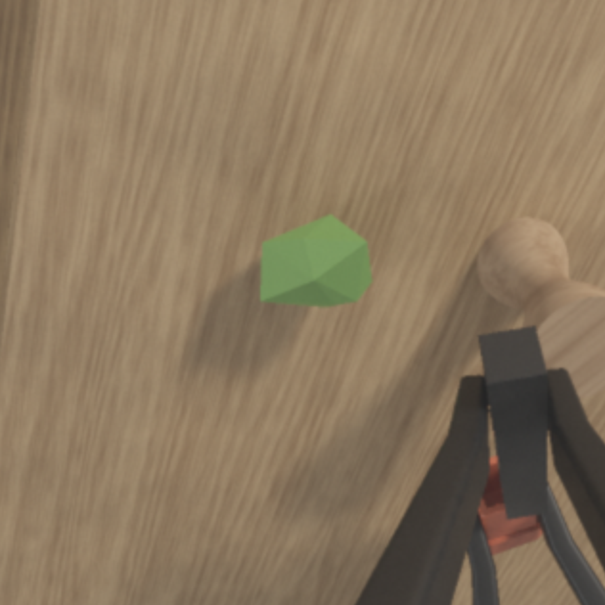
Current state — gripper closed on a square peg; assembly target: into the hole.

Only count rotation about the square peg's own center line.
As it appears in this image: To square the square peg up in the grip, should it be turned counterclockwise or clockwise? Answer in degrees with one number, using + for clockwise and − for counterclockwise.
6

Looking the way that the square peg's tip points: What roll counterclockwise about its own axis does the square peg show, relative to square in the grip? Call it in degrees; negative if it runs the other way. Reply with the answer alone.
6

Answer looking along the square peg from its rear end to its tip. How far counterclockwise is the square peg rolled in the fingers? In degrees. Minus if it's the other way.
6

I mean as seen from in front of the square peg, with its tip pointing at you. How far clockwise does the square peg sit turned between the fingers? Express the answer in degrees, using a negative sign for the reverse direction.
6
